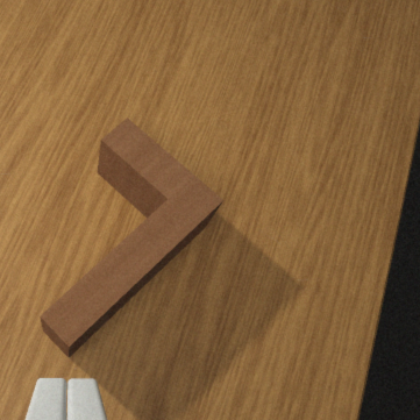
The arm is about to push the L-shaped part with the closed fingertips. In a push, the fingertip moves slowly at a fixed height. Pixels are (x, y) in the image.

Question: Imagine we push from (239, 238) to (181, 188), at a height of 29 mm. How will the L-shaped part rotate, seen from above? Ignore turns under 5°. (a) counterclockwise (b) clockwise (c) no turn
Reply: a
